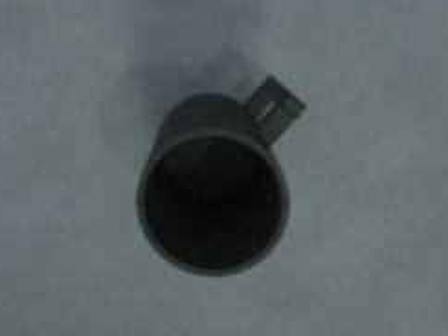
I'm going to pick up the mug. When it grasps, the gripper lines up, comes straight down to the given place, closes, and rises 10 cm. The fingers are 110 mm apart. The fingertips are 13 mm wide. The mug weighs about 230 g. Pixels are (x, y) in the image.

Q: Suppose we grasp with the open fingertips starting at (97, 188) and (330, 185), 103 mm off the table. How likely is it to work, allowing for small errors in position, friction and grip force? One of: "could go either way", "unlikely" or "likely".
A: could go either way
